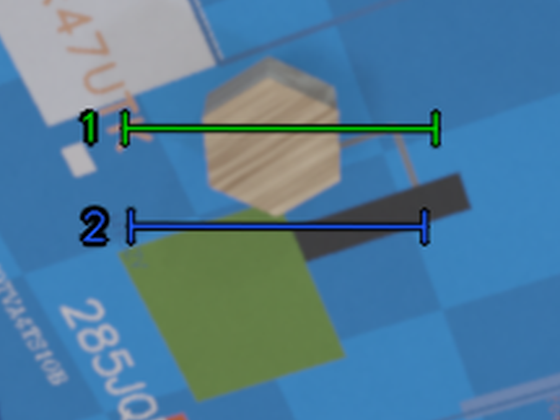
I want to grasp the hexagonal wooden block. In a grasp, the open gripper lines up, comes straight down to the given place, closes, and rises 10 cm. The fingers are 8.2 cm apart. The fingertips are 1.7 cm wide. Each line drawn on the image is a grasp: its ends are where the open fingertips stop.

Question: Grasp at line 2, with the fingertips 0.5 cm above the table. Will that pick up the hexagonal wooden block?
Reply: No.
